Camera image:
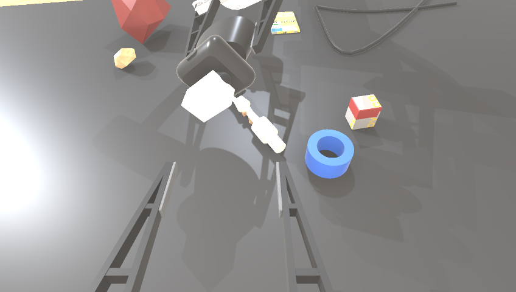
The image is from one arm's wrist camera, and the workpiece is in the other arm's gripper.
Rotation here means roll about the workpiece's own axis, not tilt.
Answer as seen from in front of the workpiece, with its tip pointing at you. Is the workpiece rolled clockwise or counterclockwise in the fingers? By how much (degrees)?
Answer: counterclockwise, 15°

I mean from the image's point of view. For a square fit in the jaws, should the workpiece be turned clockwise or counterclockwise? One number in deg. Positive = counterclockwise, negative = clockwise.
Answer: -15

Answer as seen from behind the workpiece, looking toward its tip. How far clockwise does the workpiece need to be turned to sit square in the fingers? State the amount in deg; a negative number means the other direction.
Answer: -15

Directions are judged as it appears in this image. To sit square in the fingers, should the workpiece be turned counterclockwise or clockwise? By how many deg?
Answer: clockwise, 15°
